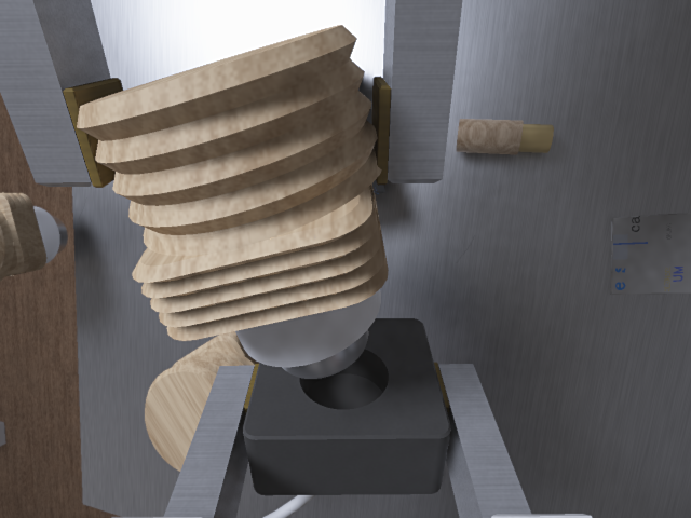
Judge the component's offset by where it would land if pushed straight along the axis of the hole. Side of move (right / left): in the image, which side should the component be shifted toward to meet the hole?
Right

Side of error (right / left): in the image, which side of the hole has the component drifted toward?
Left

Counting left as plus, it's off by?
5.5 mm

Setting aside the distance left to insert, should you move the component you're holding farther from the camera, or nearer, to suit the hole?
Farther

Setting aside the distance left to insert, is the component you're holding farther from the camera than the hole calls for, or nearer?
Nearer

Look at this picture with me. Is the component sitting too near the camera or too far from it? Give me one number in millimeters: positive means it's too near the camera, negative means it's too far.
+2.8 mm

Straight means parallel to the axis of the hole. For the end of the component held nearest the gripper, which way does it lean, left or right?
left
